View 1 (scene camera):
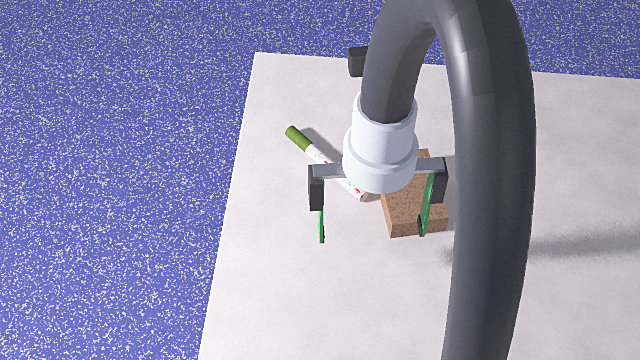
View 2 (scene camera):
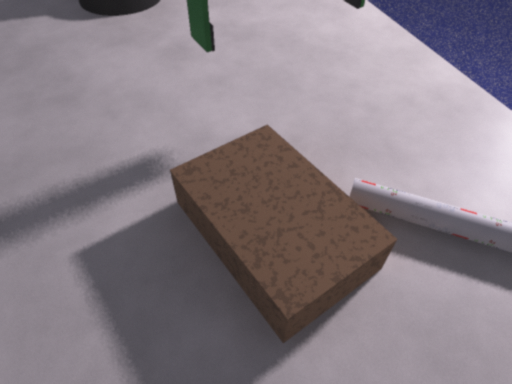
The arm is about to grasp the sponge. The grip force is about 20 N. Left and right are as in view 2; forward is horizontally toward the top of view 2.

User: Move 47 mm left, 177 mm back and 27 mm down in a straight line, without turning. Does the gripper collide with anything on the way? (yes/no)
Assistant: no
